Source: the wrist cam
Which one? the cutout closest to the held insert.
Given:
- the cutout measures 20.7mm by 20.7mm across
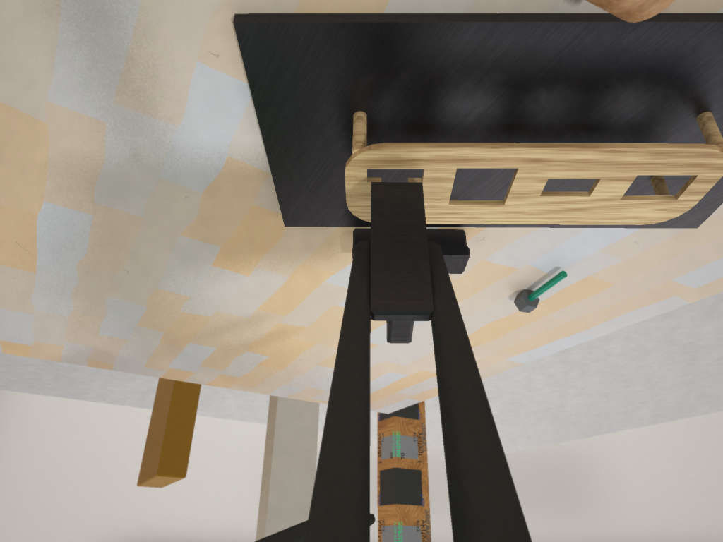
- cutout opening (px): (394, 187)
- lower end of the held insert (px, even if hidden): (395, 198)
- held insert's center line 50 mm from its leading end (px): (399, 309)
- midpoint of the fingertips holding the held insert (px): (397, 244)
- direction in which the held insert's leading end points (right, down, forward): [0.01, -0.79, 0.62]
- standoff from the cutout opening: 4.4 mm
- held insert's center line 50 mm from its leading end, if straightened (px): (398, 321)
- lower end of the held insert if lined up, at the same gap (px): (394, 196)
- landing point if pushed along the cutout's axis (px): (395, 189)
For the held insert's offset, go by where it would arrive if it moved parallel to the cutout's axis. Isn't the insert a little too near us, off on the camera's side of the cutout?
No
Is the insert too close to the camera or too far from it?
Too far
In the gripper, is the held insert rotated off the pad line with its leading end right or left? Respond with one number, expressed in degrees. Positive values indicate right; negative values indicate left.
0
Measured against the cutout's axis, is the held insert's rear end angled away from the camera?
no
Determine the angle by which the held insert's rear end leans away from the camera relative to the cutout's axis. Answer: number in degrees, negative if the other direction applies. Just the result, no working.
-9
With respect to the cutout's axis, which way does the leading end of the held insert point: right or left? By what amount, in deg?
left, 1 deg
